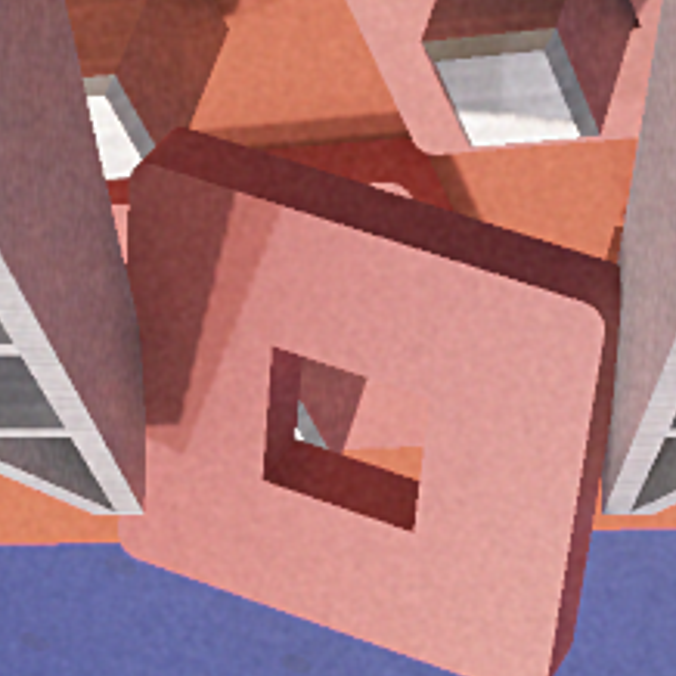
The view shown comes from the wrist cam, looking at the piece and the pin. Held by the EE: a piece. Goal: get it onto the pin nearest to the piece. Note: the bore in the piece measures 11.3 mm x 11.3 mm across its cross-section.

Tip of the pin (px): [507, 99]
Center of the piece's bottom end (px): [376, 398]
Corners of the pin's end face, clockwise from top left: [434, 61], [543, 50], [579, 136], [473, 146]
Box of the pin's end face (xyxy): [434, 50, 579, 146]
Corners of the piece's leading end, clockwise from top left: [168, 118], [638, 267], [571, 658], [152, 510]
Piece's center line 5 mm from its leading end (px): [346, 437]
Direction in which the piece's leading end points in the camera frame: [0.40, -0.58, 0.71]
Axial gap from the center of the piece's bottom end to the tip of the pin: 25.3 mm
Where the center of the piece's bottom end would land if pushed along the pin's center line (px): [464, 133]
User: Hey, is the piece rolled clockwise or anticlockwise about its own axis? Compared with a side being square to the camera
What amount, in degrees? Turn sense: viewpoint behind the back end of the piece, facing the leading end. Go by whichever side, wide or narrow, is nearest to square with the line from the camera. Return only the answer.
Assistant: Anticlockwise, 25 deg
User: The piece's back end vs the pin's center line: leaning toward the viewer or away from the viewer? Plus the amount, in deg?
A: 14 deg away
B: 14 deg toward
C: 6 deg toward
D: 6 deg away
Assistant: B
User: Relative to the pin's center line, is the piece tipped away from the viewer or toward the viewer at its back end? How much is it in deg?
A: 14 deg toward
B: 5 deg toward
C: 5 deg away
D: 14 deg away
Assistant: A
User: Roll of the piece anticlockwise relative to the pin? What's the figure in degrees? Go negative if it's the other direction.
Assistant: -21
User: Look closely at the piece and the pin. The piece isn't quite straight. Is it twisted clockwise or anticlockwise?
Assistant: clockwise
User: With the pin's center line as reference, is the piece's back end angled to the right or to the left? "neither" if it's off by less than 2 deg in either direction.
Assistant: Left
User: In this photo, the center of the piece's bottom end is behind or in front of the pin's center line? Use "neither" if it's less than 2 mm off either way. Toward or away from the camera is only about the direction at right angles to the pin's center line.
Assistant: Behind
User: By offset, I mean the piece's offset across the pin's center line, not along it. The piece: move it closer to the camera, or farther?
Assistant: Closer
